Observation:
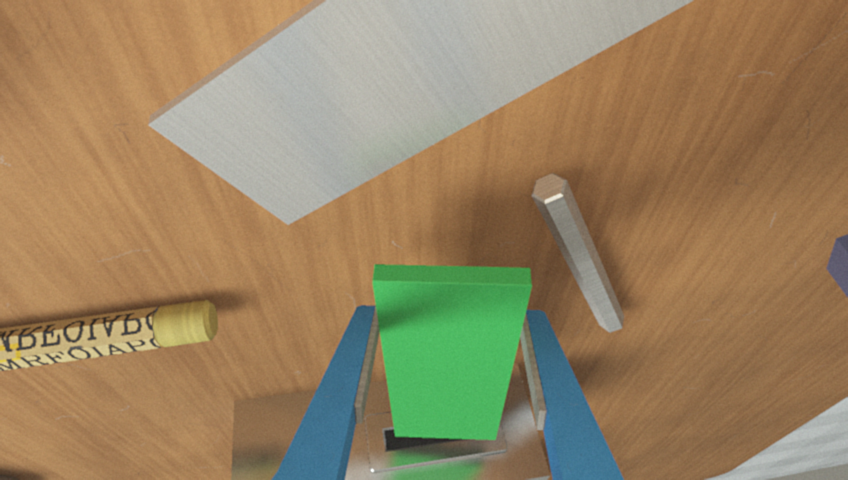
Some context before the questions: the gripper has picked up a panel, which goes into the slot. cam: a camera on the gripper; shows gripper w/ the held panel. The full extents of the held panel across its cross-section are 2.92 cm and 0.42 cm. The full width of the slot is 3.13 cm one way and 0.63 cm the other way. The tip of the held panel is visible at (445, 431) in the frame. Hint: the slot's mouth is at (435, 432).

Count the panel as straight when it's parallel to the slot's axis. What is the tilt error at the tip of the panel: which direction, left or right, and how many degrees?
Right, 4°
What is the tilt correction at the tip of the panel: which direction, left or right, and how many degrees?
Left, 4°
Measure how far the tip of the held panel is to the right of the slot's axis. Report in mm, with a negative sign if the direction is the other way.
2.8
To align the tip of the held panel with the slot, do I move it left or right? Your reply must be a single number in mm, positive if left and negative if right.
2.8
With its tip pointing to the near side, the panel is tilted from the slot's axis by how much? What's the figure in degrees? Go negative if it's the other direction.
0
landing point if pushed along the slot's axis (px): (442, 441)
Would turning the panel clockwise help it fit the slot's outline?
No.
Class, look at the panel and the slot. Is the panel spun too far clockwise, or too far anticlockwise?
clockwise
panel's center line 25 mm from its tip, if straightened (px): (453, 397)
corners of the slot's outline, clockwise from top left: (384, 429), (482, 415), (486, 434), (386, 450)
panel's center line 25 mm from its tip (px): (446, 395)
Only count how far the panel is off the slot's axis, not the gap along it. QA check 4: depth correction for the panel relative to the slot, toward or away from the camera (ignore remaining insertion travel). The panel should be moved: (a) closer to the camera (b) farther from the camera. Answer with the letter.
b
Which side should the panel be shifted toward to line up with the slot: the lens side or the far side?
the far side
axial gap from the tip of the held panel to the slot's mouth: 9.4 mm
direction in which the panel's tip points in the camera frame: [0.02, 0.63, 0.77]
